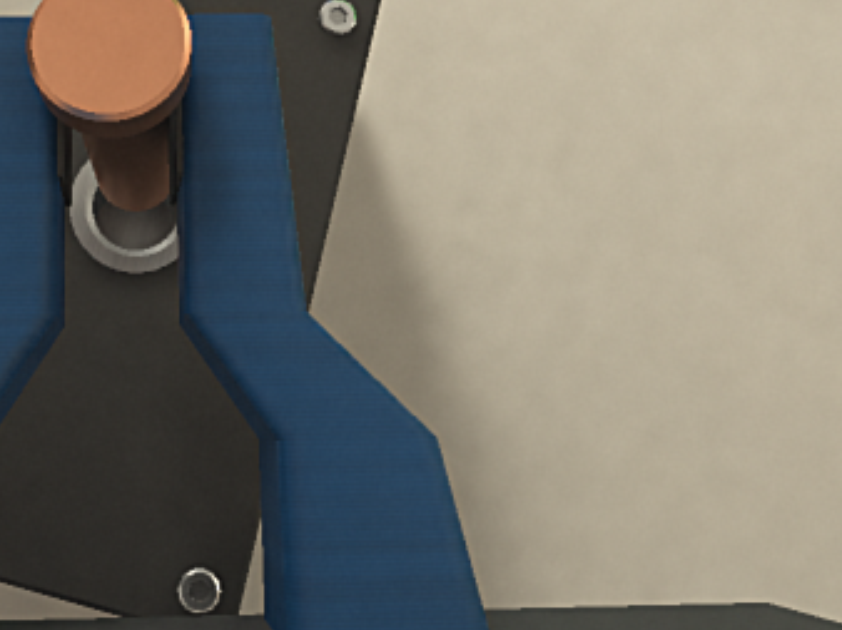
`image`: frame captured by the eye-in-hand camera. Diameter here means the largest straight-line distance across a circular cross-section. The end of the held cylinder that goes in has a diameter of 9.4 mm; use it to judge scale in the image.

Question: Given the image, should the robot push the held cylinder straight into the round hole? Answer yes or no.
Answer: No. Swing the held cylinder's rear end 4° right and 4° down in the image, pivoting on its leading end. Move the held cylinder 1 mm down in the image. Then guide it straight in.
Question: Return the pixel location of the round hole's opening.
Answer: (136, 205)
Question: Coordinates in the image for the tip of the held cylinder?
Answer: (136, 174)
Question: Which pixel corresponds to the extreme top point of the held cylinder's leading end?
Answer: (136, 143)
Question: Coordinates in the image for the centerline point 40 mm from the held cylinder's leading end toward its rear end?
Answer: (112, 59)
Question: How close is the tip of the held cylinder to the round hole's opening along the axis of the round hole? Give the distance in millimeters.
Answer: Hard to tell when looking along the axis: about 4 to 21 mm. A side view would settle it.
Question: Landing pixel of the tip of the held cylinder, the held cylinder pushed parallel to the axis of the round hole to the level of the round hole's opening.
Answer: (135, 197)
